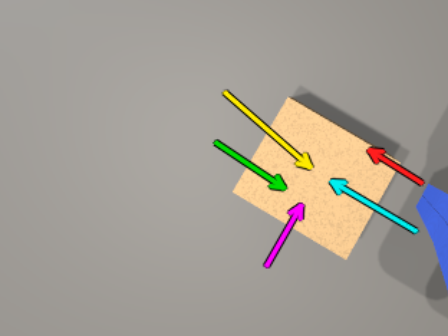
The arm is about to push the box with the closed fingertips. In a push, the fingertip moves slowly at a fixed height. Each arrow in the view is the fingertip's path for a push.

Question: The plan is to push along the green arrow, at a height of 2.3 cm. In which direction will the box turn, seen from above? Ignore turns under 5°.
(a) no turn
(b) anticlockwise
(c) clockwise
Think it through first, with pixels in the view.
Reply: The push goes from (216, 142) to (283, 187).
In the view, it goes mostly right.
The center of mass is at (316, 172).
The push's line passes below the center of mass.
Pushing right, below the center of mass, turns it counterclockwise.
Answer: b
